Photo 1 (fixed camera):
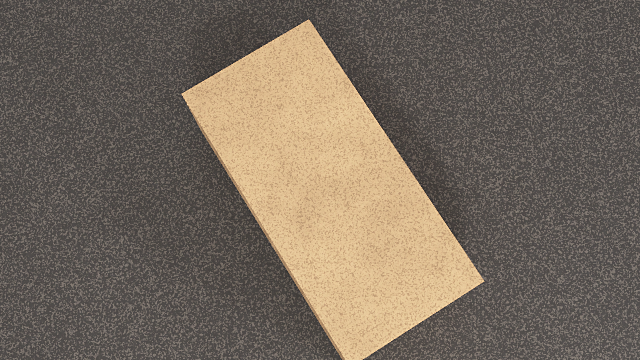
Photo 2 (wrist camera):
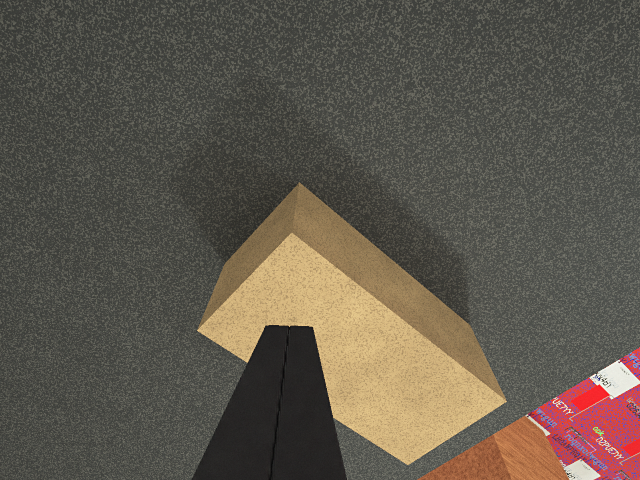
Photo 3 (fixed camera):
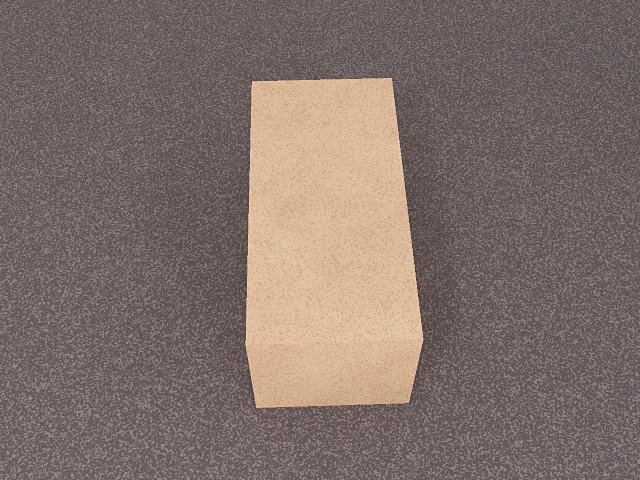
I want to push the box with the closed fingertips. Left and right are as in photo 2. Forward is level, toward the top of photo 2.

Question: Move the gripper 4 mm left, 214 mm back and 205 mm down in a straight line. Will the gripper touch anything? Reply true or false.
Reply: true
